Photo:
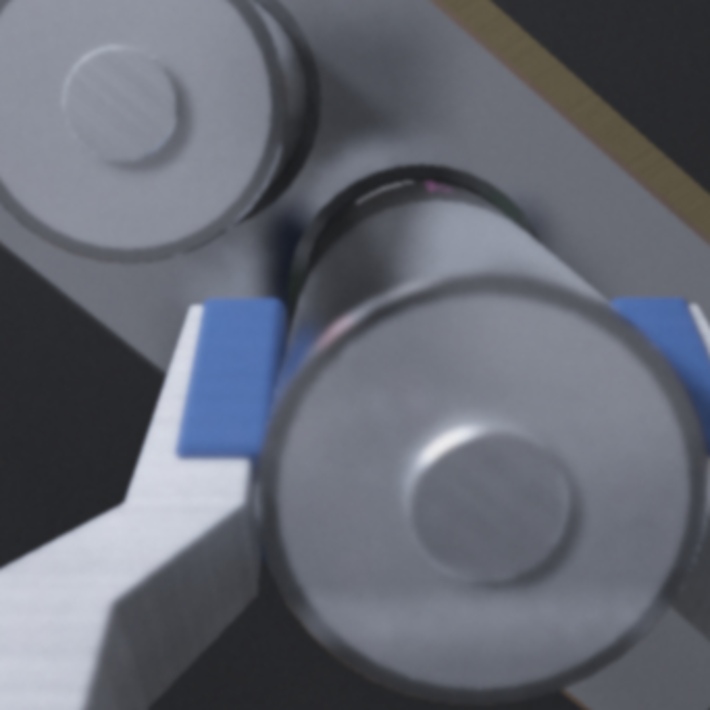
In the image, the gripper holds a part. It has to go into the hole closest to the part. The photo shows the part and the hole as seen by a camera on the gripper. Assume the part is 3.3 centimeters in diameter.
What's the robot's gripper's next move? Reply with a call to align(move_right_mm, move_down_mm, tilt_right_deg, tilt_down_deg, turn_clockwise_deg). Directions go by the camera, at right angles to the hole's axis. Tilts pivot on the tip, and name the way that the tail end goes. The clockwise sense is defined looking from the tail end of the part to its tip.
align(0.0, 0.0, 0, 0, 0)
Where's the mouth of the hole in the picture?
(420, 295)
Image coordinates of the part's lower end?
(420, 296)
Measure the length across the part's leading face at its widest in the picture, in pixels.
233
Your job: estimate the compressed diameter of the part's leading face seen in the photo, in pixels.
225
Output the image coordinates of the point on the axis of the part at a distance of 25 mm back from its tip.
(437, 349)
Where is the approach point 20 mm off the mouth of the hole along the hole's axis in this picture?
(432, 334)
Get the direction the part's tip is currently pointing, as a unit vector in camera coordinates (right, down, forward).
[-0.02, -0.13, 0.99]
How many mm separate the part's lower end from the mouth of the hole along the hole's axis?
Hard to tell when looking along the axis: roughly 0 to 10 mm. A look from the side would settle it.
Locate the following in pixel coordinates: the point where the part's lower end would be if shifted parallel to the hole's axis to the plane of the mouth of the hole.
(420, 295)
